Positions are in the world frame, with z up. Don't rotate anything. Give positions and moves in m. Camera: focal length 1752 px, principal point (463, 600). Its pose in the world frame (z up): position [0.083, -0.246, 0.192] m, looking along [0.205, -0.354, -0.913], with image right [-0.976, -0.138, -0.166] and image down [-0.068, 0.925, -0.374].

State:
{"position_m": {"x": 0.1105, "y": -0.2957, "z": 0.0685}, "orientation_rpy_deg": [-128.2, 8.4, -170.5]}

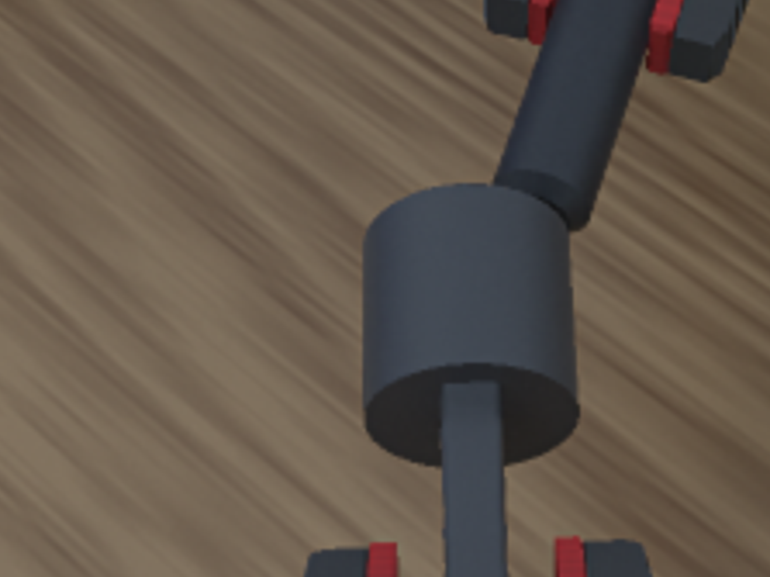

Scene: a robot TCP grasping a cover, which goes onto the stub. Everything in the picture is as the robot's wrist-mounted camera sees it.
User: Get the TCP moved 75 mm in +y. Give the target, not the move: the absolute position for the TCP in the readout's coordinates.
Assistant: {"x": 0.1105, "y": -0.2207, "z": 0.0685}
